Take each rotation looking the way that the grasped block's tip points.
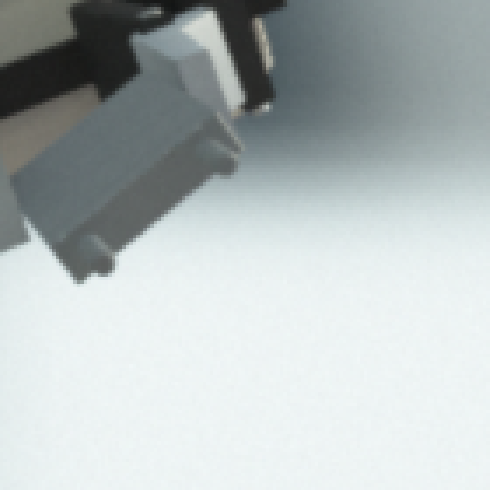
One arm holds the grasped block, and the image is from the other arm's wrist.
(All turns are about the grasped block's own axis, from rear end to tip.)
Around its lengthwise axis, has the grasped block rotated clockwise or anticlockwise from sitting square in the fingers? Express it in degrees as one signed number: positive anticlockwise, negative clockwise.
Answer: -17

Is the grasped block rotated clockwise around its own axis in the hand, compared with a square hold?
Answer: Yes
